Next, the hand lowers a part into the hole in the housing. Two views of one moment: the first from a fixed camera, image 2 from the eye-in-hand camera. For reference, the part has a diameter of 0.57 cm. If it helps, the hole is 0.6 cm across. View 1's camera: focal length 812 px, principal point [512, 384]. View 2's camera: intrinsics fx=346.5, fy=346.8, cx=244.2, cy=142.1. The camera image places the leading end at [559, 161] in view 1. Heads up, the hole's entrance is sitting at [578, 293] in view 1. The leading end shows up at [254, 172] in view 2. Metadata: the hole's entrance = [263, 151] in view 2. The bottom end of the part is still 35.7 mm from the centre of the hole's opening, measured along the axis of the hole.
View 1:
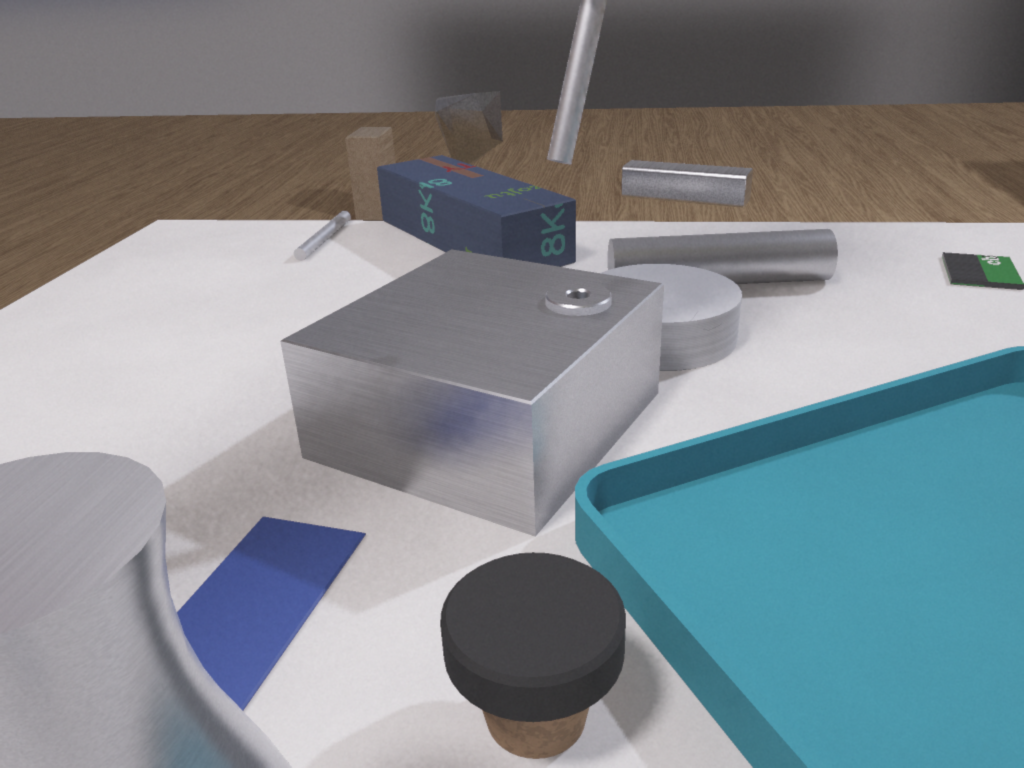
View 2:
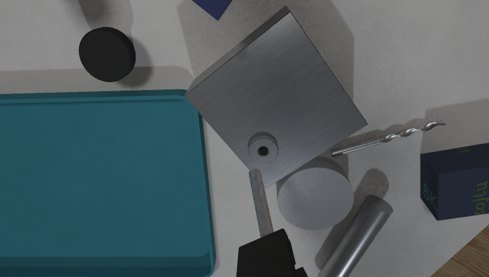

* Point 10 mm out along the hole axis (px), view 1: [578, 256]
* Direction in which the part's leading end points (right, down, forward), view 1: [-0.21, 0.96, 0.19]
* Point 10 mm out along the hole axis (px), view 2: [263, 159]
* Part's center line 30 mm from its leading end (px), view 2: [265, 228]
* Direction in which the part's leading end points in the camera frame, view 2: [-0.13, -0.70, 0.70]
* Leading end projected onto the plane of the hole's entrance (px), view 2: [255, 139]
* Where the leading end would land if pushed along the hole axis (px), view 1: [560, 304]
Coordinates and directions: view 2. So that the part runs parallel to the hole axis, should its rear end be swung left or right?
Left
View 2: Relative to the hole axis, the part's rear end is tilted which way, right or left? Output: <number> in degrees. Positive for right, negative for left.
10
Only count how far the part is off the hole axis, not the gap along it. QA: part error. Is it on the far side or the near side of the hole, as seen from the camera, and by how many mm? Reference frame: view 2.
Near side, 7.2 mm
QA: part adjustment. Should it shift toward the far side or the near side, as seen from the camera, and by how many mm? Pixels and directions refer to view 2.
Far side, 7.2 mm
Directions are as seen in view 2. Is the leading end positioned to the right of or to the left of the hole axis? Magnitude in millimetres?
Left, 4.4 mm
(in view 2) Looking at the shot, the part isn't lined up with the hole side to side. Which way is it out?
Left
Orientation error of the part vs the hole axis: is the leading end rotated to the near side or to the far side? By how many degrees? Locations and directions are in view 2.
Near side, 20°
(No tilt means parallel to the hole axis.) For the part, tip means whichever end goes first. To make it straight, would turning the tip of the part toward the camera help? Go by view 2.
No
